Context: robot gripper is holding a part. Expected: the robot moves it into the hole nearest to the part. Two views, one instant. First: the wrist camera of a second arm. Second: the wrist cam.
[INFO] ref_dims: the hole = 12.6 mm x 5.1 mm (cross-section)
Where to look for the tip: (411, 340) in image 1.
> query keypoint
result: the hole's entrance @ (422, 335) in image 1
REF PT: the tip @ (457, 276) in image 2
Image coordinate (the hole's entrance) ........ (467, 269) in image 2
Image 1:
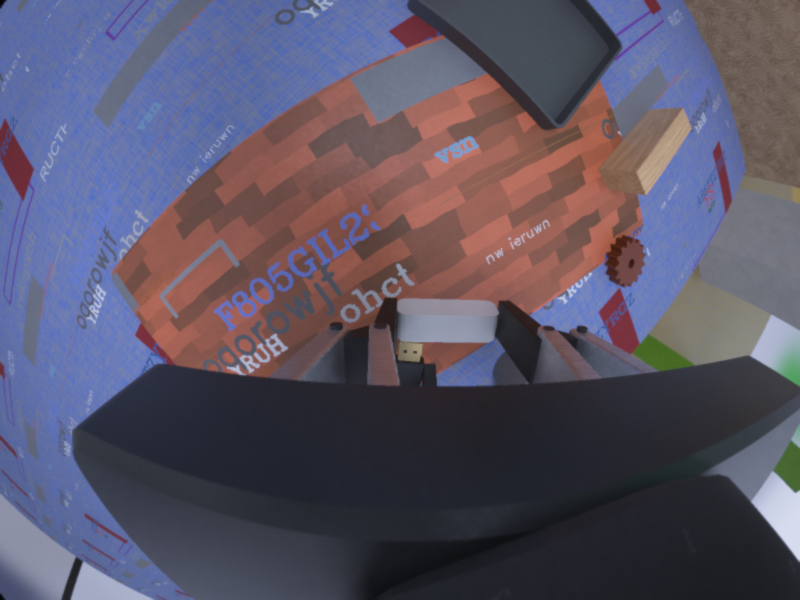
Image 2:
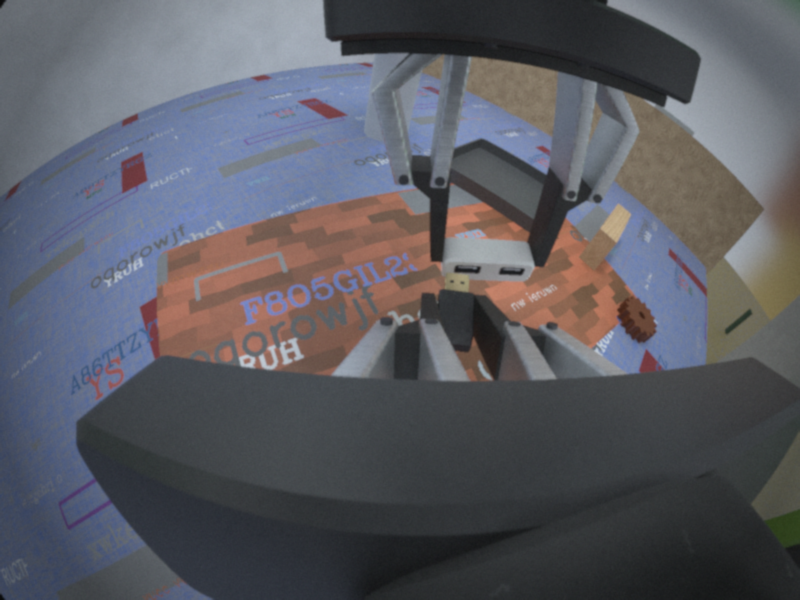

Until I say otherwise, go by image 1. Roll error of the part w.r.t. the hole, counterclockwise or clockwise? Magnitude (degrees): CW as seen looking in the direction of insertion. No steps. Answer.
1 deg clockwise
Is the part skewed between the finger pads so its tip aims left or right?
Right
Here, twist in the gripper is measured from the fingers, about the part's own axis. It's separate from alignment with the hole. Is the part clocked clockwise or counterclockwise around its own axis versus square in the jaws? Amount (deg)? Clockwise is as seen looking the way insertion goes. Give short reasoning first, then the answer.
Across its tip, its midline runs from (400, 339) to (422, 341)
Square in the fingers, that would run from (400, 339) to (422, 341)
So it's rolled about 0°
So: 0 deg
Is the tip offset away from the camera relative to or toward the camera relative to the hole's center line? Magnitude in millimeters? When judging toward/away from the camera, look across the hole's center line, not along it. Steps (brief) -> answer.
Image 1: tip at (411, 340), hole at (422, 335)
Image 2: tip at (457, 276), hole at (467, 269)
Let g be the gap along the axis, d the offset away from image 1's camera, and s the offset to the right in image 1
s ≈ -5.8 mm
In image 1 it looks 2.9 mm out along the axis: 0.84 g - 0.54 d - 0.01 s = 2.9
In image 2 it looks 2.9 mm out along the axis: 0.8 g + 0.6 d + 0.09 s = 2.9
Solving: g = 3.8 mm, d = 0.6 mm
So: 0.6 mm away
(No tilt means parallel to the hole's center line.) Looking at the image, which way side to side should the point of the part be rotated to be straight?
Left
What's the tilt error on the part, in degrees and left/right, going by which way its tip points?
5° right
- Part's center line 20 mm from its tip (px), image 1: (406, 370)
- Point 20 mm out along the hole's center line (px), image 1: (420, 366)
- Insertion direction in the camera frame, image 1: [0.02, -0.90, -0.44]
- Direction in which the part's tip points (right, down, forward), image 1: [0.12, -0.90, -0.41]
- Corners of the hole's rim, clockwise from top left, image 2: (456, 266), (480, 267), (478, 272), (455, 271)
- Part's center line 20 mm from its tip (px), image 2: (455, 308)
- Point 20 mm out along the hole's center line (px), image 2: (470, 302)
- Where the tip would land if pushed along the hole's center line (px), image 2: (456, 270)
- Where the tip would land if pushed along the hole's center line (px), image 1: (411, 334)
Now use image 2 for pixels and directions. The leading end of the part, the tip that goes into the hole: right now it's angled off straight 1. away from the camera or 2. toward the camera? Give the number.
1
